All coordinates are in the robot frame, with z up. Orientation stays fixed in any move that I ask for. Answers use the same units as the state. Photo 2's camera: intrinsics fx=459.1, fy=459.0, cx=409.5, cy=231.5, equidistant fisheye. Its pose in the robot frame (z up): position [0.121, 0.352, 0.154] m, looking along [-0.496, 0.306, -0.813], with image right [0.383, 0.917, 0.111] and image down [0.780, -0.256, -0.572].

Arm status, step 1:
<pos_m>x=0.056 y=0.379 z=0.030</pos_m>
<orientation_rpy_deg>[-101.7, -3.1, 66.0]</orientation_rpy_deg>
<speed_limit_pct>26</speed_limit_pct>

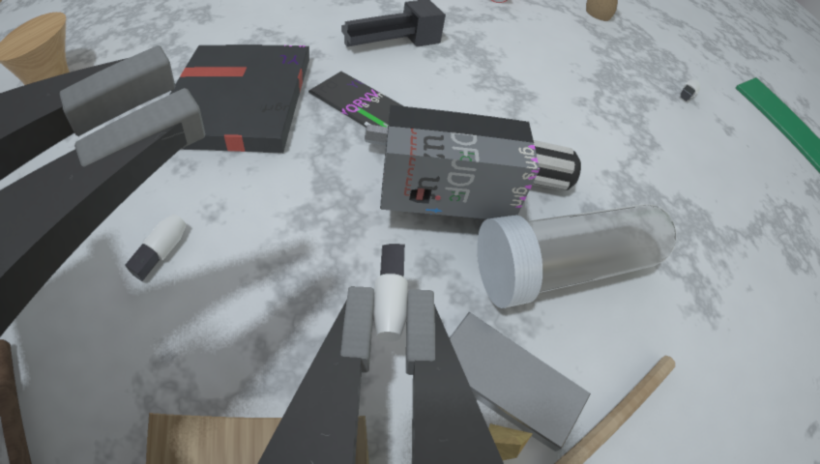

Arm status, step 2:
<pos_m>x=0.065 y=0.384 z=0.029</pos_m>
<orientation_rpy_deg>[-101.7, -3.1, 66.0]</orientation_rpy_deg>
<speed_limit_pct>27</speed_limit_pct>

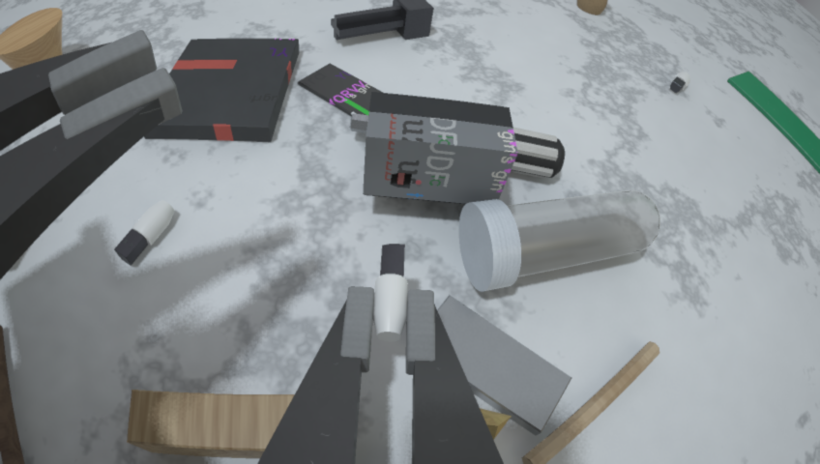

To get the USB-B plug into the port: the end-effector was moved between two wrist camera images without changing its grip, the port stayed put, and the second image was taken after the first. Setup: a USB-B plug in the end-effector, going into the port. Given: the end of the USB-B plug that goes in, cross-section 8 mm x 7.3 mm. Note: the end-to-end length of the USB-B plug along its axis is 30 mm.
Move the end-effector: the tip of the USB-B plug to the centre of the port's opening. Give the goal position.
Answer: x=0.036 y=0.399 z=0.026
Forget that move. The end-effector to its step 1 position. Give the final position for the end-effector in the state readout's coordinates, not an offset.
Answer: x=0.056 y=0.379 z=0.030
